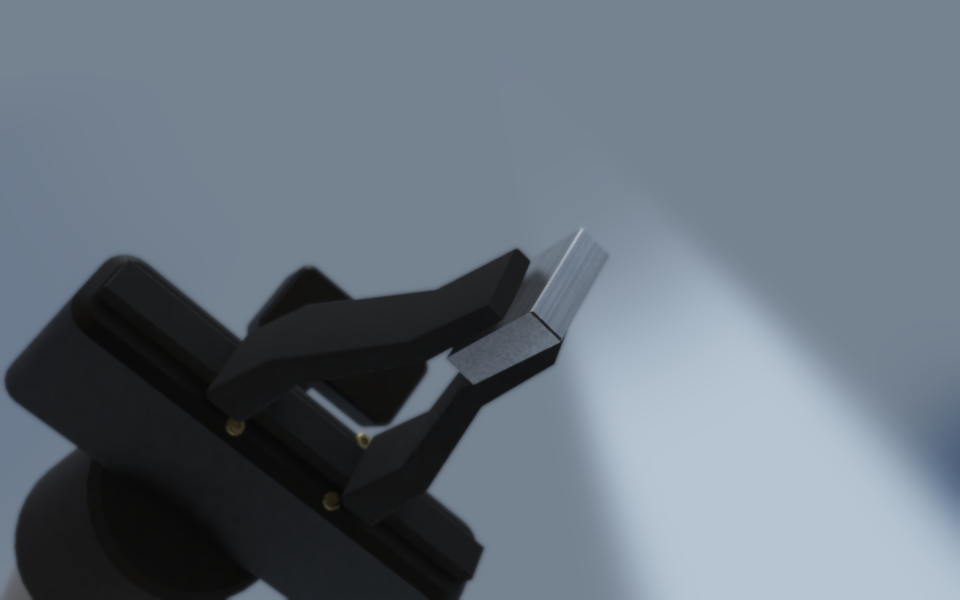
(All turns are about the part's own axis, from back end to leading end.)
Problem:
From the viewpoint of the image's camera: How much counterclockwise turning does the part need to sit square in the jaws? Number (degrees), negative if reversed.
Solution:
4

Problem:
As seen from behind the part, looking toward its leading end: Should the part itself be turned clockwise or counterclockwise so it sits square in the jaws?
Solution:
Clockwise
